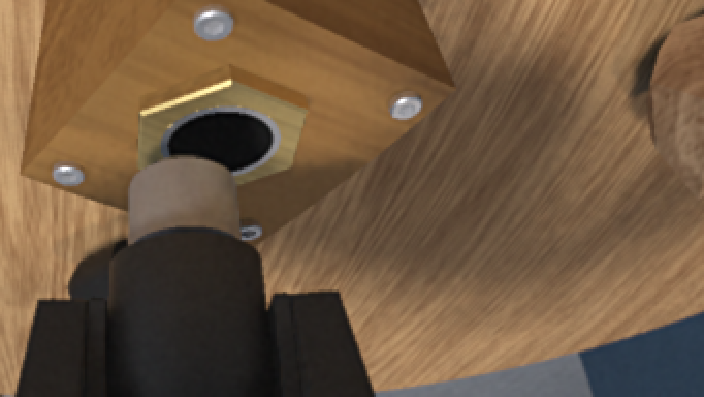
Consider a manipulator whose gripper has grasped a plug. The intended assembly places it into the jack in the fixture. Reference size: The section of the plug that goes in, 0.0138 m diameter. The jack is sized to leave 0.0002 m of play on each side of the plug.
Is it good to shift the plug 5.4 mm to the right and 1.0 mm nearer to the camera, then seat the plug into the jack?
Yes. It's already straight, so go ahead.
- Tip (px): [182, 175]
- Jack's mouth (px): [220, 144]
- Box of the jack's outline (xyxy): [167, 111, 273, 173]
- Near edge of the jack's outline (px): [219, 111]
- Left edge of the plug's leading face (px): [145, 178]
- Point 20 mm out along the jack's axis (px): [232, 275]
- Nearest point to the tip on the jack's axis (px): [223, 168]
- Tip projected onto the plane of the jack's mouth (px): [181, 151]
